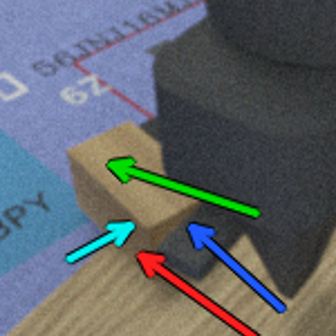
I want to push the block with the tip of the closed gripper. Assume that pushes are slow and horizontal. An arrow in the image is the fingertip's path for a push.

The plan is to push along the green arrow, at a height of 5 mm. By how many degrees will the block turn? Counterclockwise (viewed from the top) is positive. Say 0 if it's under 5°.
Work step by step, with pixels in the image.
The push goes from (256, 213) to (111, 164).
In the image, it goes mostly left.
The center of mass is at (142, 199). Projected to the push's height, it's at (144, 217).
The push's line passes above the center of mass.
Pushing left, above the center of mass, turns it counterclockwise.
Answer: 20
